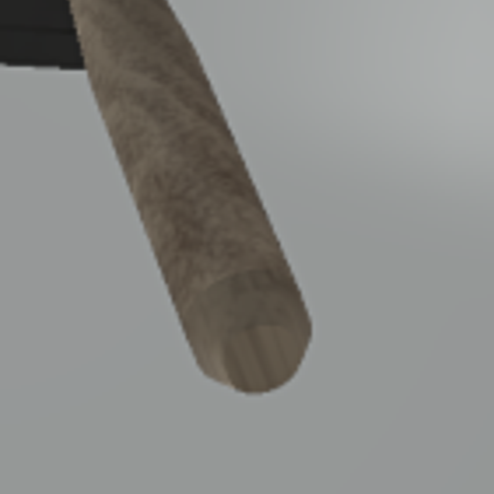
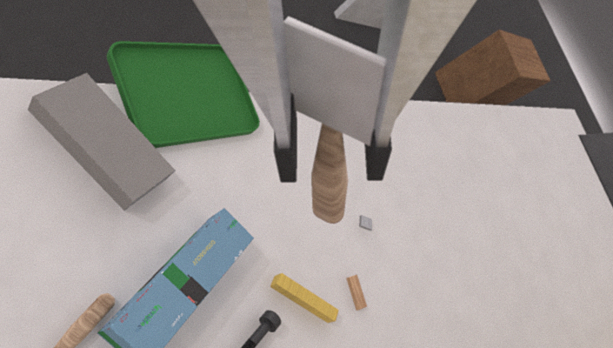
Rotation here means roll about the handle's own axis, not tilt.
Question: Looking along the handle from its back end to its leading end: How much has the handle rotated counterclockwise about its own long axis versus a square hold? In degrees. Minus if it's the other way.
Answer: -30
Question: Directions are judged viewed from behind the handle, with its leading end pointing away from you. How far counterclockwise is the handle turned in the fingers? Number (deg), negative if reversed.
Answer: -30
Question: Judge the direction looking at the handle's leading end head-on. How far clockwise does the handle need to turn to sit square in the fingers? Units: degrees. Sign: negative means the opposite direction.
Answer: 30
